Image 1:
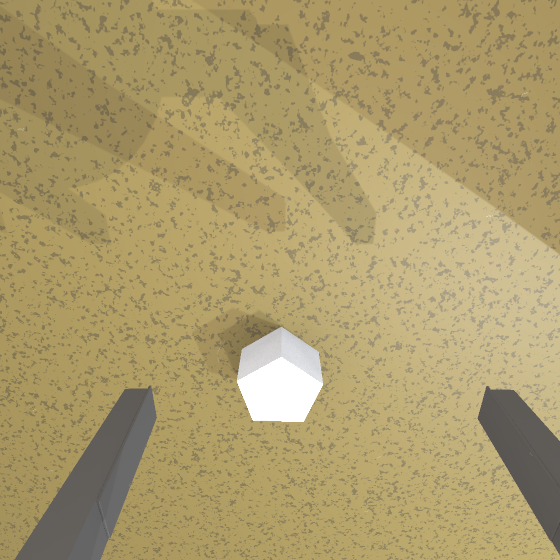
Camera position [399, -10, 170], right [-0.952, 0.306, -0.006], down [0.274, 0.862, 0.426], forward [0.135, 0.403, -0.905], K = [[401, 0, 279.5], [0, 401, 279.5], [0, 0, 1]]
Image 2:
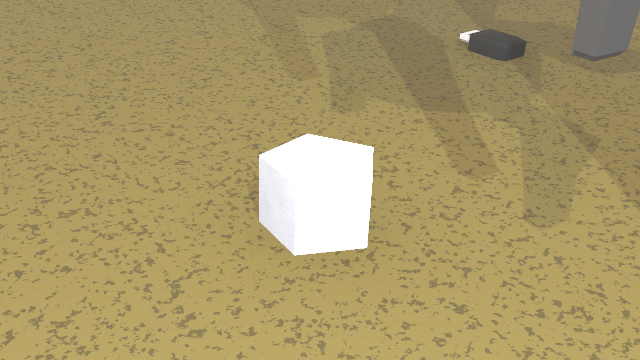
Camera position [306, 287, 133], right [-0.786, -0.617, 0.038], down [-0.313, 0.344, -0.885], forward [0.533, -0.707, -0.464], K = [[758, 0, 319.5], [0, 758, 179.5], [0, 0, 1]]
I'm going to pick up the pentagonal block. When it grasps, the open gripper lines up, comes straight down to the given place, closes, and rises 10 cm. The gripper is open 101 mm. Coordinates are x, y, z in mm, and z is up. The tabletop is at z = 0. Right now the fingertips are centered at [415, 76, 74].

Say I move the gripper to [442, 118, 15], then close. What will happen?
It's held firmly, and lifts cleanly.

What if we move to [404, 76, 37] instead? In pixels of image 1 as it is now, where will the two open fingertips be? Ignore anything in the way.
[208, 327] and [469, 327]

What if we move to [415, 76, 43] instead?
[177, 345] and [445, 345]

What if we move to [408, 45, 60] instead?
[143, 290] and [475, 290]
